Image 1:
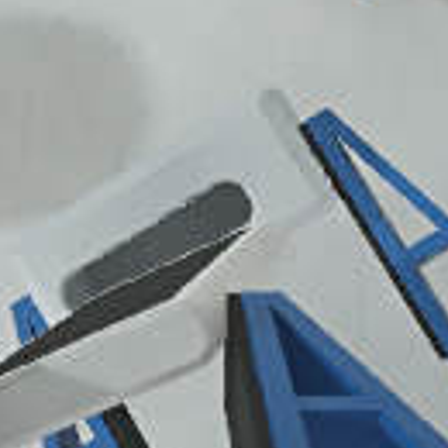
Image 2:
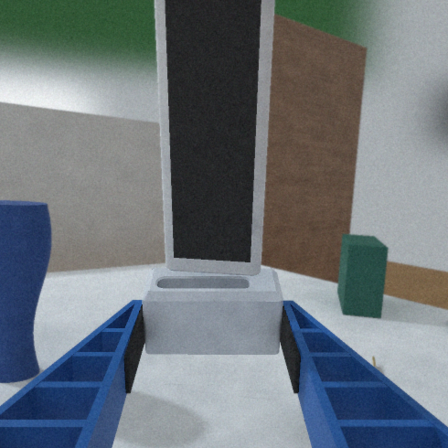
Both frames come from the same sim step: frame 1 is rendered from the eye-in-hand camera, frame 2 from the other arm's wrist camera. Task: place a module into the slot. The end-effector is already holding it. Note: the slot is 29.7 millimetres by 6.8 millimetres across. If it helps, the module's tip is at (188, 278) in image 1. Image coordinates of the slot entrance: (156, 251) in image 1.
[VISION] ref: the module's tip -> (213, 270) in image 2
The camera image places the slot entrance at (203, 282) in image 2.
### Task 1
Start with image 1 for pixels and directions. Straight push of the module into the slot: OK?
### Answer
No. Roll the module 7.3 degrees counterclockwise, as seen from its back end. Move the module 5.3 mm left and 2.9 mm up in the image. Then guide it straight in.
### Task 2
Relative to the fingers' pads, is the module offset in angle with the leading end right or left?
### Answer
Right
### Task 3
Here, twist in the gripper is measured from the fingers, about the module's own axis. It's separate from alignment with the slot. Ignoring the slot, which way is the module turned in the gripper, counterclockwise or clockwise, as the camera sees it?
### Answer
It's turned counterclockwise in the gripper.
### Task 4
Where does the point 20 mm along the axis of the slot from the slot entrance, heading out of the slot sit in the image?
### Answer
(135, 265)
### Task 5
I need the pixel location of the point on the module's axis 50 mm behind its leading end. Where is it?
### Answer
(133, 326)
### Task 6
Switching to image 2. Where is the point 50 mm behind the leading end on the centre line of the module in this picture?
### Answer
(213, 101)
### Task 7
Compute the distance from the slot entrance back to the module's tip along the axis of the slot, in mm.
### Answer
7.3 mm
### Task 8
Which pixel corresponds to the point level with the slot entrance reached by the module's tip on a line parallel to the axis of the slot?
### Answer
(212, 290)
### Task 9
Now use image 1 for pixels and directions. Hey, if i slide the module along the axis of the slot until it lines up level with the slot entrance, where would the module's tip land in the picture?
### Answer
(194, 272)
